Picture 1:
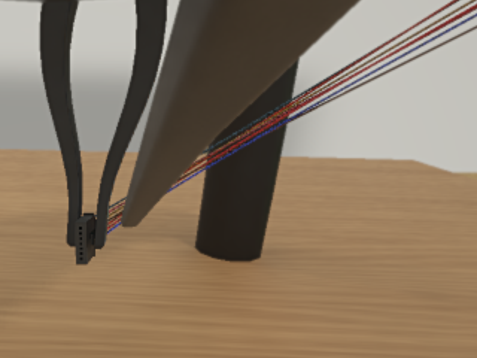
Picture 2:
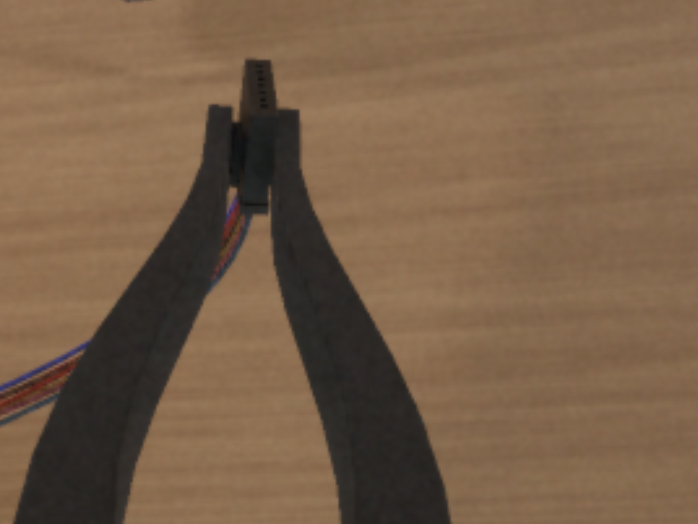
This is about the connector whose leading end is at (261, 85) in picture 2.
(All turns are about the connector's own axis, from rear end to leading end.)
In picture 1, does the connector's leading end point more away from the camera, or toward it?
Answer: toward

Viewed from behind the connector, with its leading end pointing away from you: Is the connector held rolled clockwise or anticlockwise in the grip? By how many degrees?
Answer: clockwise, 5°

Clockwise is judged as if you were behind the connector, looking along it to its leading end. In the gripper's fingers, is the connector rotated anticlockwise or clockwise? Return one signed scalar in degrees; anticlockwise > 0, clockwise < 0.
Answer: -5
